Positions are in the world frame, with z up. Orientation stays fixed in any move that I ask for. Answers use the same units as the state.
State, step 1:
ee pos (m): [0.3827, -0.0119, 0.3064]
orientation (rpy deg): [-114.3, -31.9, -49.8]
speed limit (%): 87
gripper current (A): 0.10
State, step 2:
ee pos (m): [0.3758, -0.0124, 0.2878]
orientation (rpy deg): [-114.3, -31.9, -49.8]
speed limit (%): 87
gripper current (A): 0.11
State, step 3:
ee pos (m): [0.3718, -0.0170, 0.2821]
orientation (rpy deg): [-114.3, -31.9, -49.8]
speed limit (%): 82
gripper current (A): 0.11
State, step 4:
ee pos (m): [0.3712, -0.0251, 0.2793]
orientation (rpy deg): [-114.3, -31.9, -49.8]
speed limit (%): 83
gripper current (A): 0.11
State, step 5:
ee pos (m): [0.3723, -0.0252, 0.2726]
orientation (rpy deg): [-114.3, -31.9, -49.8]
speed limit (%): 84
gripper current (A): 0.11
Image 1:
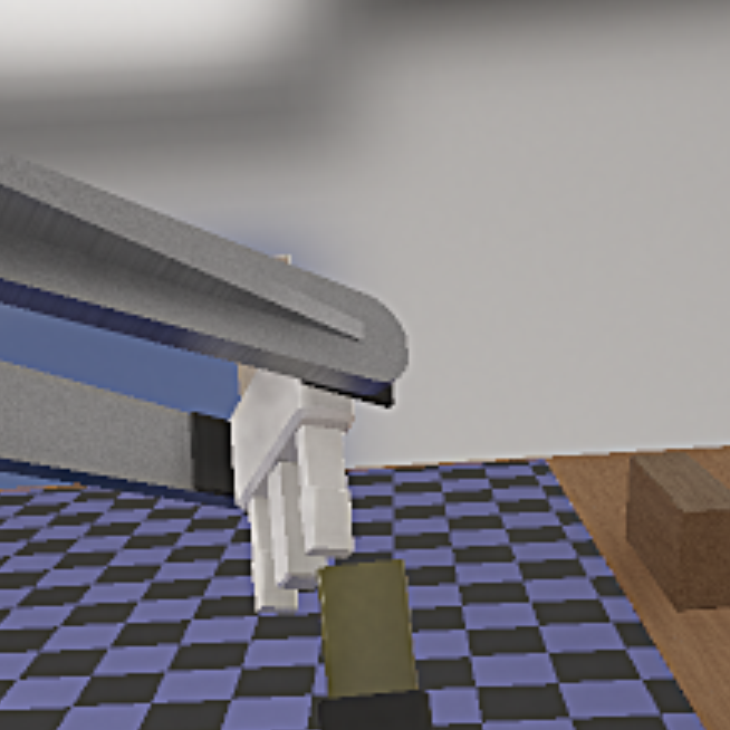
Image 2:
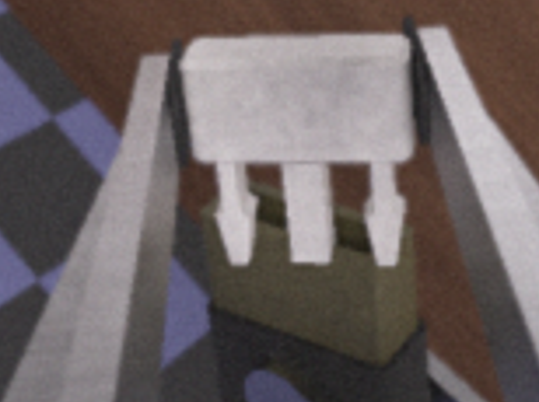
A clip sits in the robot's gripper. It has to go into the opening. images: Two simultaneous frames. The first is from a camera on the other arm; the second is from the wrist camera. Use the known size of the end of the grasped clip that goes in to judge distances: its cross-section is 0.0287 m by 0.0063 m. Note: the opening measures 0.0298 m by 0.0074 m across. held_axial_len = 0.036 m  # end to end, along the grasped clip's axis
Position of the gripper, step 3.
[0.3718, -0.0170, 0.2821]
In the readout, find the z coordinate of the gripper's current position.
0.2726
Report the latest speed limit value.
84%
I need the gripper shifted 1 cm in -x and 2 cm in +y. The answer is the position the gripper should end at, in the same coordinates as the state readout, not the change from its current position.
[0.3623, -0.0052, 0.2726]
